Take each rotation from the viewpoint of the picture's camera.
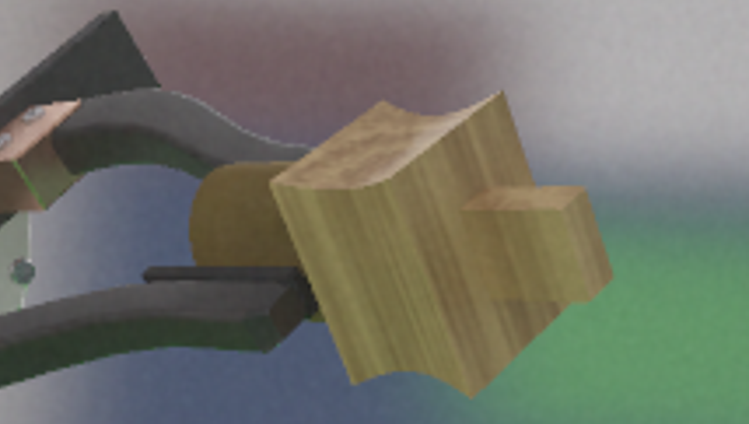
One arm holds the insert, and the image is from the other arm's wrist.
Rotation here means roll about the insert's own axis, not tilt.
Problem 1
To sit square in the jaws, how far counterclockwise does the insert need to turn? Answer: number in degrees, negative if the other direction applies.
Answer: 8
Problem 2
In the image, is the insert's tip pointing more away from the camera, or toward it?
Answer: toward
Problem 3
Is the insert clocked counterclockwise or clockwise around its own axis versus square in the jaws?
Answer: clockwise
